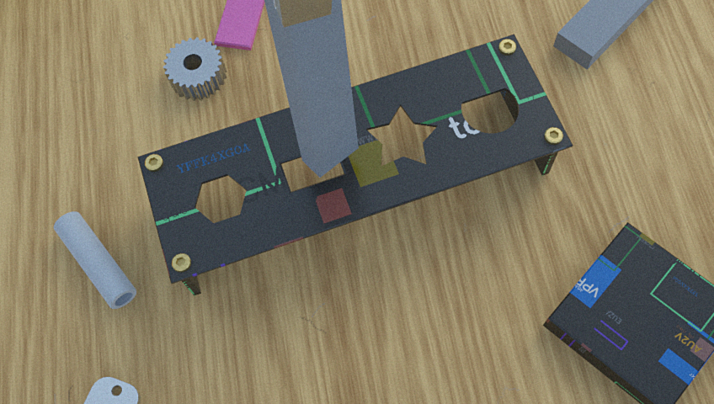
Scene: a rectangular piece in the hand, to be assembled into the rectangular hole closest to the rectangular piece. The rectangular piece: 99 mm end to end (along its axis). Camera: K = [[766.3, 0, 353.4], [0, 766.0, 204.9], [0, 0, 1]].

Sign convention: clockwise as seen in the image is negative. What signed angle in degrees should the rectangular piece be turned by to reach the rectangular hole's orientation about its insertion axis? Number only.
-22
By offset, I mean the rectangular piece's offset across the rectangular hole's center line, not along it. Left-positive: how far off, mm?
-7.3 mm
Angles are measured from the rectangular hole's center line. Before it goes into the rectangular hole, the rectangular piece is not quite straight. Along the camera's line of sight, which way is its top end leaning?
Away from the camera
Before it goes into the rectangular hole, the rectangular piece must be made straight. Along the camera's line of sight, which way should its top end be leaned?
Toward the camera
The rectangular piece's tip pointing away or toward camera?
toward
